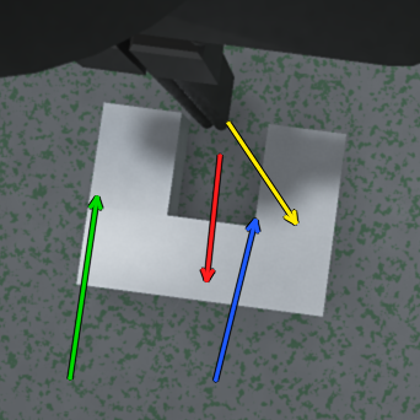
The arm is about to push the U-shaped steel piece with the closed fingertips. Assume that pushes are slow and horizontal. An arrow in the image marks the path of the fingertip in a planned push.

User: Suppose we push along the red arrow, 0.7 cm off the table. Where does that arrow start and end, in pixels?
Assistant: From (220, 155) to (206, 279)

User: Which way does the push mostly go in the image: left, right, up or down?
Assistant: down

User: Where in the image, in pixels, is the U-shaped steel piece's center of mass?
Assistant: (214, 219)

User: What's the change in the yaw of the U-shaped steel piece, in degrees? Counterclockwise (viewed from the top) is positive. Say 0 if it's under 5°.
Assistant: 0
